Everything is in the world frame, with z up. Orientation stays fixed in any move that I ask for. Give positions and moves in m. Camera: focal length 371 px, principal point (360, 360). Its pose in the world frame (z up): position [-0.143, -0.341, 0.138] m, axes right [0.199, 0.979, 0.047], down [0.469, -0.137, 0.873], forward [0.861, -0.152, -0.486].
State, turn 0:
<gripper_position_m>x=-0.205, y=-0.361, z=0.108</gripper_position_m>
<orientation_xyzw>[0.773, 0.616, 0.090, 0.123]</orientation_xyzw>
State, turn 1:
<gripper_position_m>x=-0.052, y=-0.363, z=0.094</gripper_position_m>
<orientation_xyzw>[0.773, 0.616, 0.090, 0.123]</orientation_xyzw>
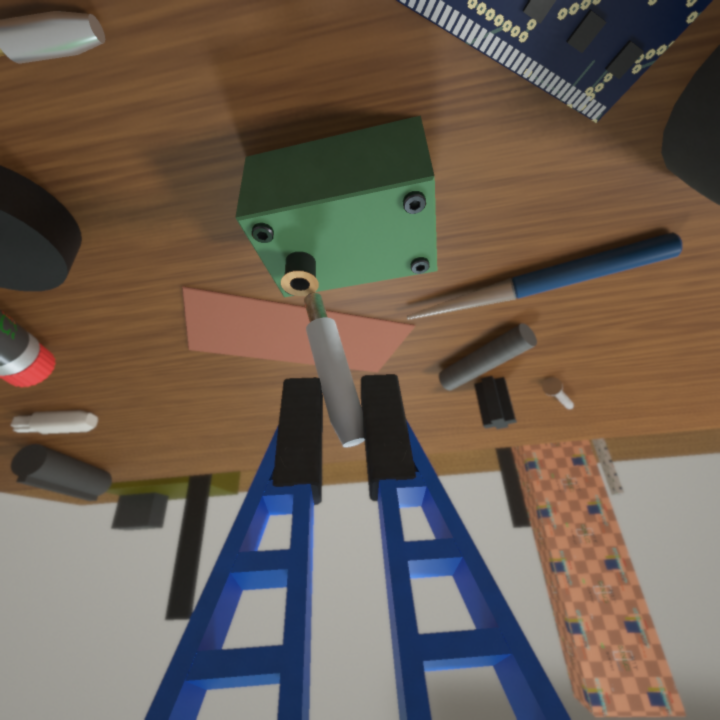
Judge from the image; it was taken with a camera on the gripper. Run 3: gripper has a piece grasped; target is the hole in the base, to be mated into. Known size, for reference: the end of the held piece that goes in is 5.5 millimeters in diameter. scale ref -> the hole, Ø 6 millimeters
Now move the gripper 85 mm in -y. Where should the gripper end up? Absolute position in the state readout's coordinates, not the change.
x=-0.052, y=-0.448, z=0.094
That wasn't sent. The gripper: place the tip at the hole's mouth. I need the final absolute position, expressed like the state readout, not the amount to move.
x=-0.057, y=-0.365, z=0.092
